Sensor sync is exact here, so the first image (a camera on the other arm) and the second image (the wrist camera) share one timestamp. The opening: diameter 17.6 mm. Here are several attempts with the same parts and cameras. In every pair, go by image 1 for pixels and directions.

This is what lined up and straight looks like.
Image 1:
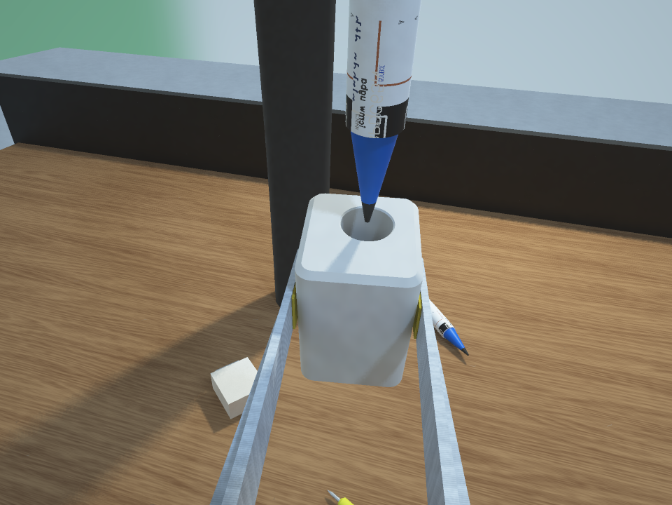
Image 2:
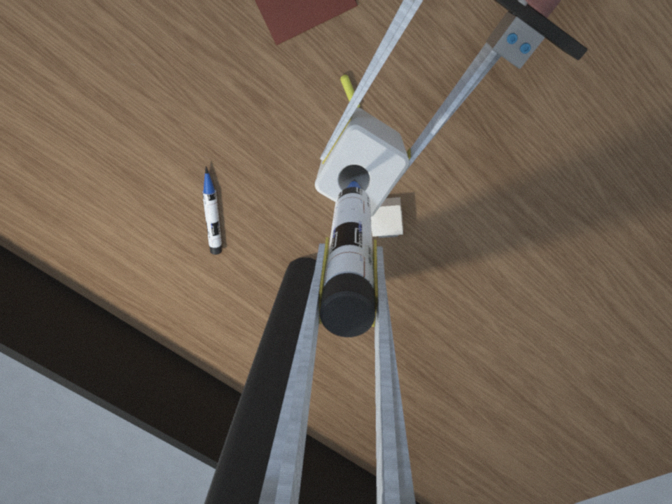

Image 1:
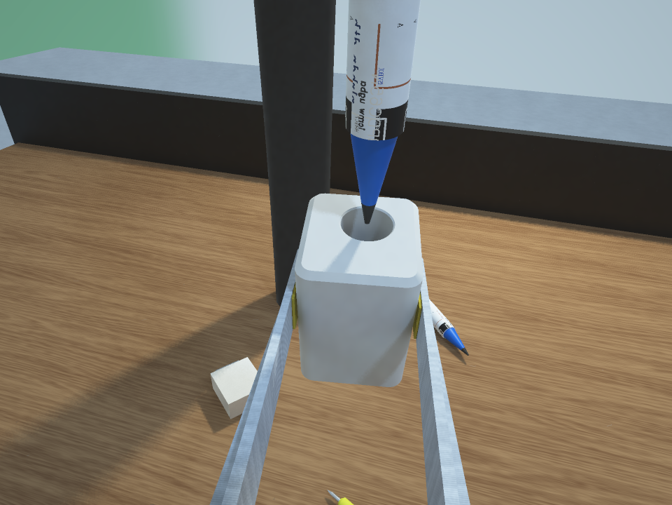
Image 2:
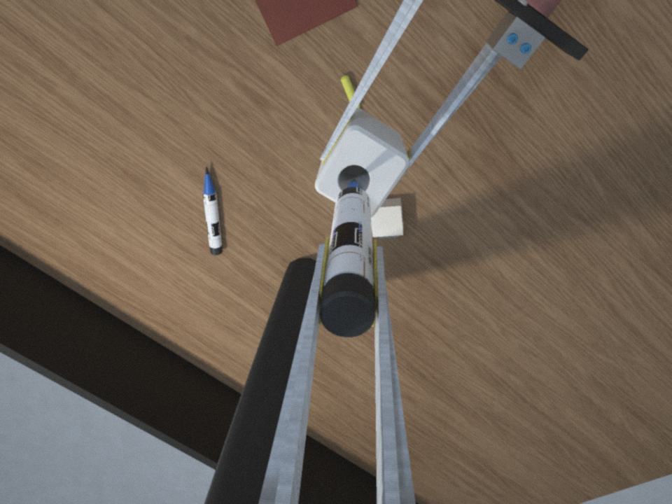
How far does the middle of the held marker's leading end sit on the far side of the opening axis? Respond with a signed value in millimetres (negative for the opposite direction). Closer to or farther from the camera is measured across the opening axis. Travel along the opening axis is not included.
-0.1

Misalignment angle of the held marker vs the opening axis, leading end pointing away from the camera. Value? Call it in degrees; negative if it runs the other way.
0

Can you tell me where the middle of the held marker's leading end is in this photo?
(367, 222)

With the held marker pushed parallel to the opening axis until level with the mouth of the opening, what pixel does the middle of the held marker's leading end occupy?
(367, 222)

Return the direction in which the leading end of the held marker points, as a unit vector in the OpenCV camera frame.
[-0.02, 0.73, 0.68]

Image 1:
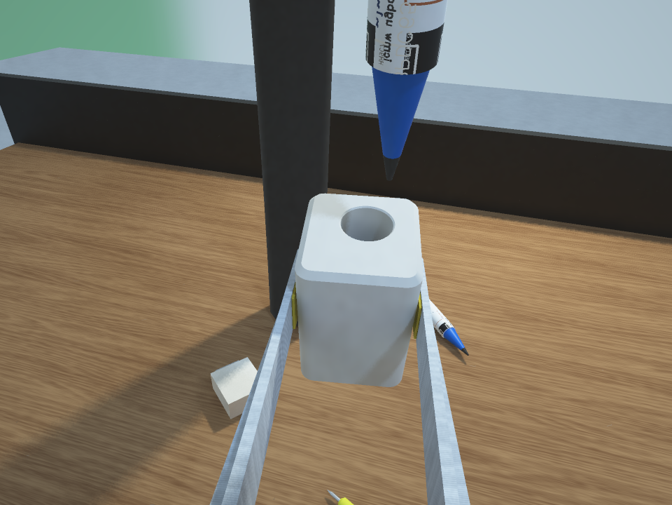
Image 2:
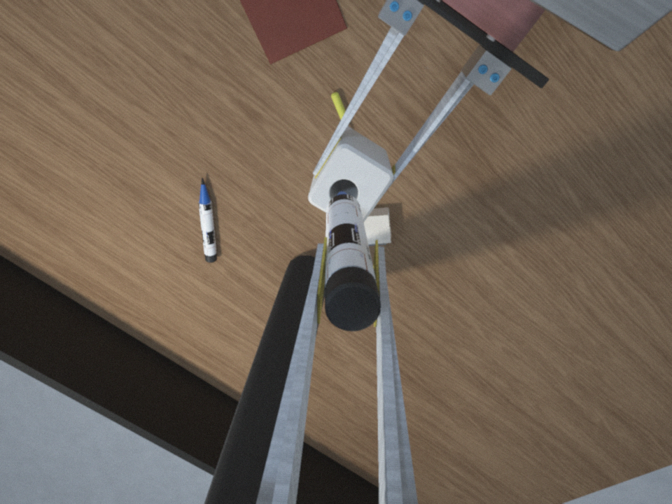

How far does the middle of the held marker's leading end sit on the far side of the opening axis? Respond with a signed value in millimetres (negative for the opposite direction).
-6.7

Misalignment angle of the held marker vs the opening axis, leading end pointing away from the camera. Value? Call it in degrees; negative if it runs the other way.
4

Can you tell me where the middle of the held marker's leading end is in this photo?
(389, 179)

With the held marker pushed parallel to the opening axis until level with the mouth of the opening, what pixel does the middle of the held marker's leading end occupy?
(382, 237)

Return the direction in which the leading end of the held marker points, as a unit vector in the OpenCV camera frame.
[0.00, 0.69, 0.73]

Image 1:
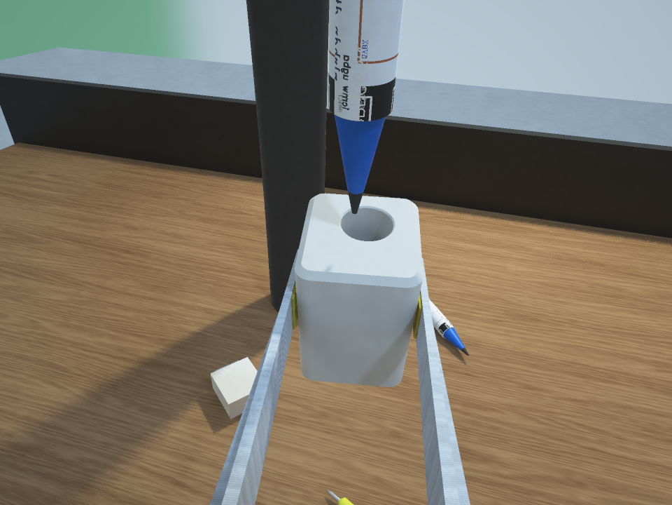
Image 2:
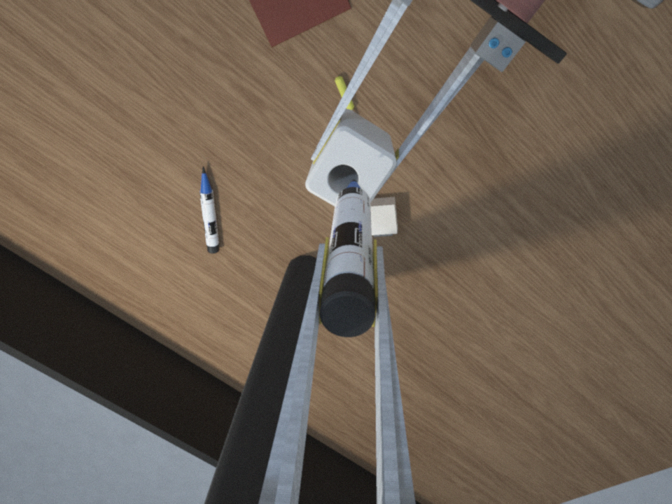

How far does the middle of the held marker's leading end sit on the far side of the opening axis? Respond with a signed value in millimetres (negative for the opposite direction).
-5.1

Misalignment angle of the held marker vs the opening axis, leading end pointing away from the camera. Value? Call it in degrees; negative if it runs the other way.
0

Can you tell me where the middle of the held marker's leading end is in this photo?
(354, 212)

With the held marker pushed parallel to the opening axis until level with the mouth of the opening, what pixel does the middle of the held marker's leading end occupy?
(353, 231)

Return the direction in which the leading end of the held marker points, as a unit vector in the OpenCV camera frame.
[-0.02, 0.73, 0.68]

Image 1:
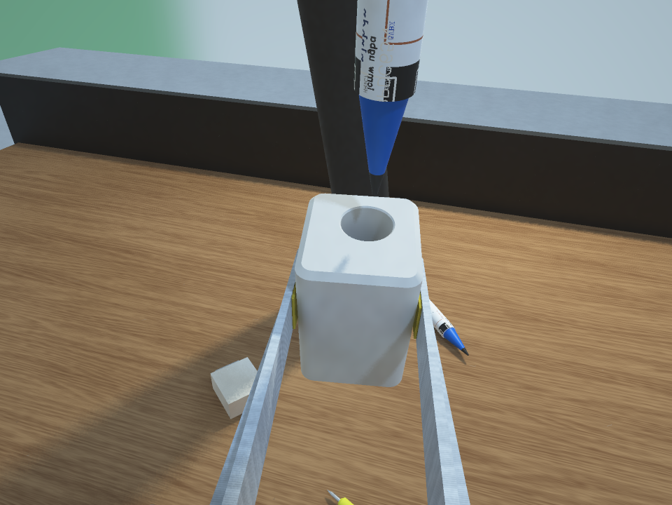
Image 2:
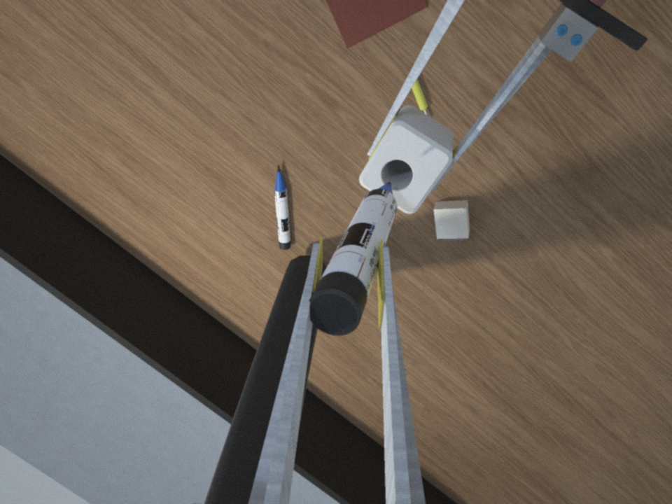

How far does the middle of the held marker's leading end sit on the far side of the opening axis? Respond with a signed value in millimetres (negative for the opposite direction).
3.1

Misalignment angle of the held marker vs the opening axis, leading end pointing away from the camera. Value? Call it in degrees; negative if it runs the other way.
0

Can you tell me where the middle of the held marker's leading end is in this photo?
(374, 193)

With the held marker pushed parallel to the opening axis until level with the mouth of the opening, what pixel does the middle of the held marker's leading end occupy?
(372, 217)

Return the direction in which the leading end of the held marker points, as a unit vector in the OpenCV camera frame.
[-0.02, 0.73, 0.68]

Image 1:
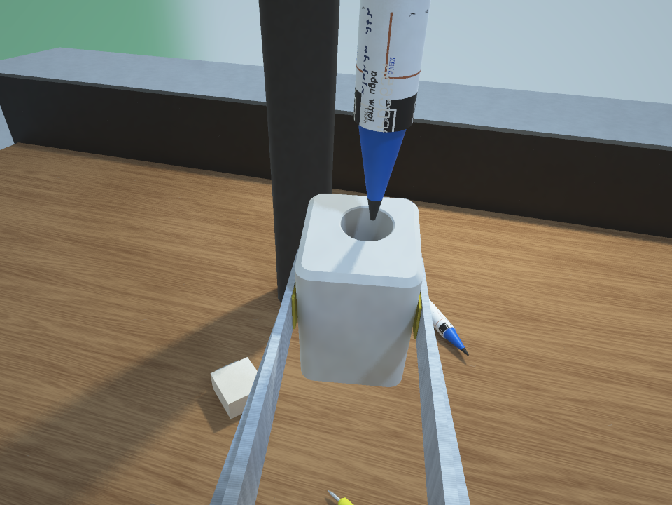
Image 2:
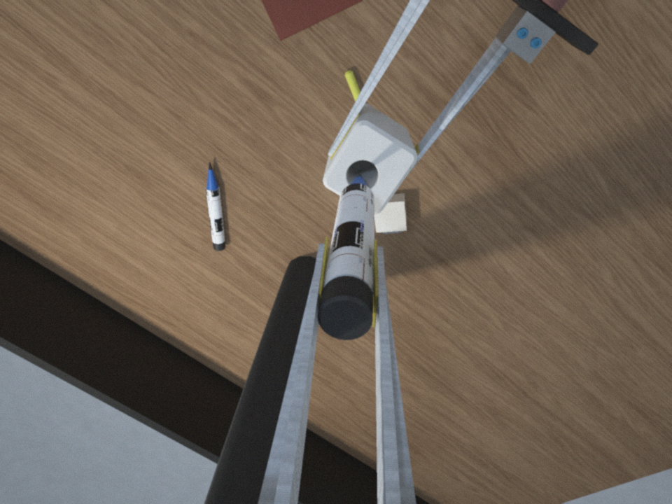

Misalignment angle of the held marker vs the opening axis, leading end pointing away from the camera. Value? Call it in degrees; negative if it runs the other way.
-2

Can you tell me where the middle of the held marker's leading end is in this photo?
(372, 219)

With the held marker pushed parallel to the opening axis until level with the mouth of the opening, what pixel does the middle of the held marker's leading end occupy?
(372, 223)

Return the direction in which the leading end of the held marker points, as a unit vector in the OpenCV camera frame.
[-0.03, 0.76, 0.65]
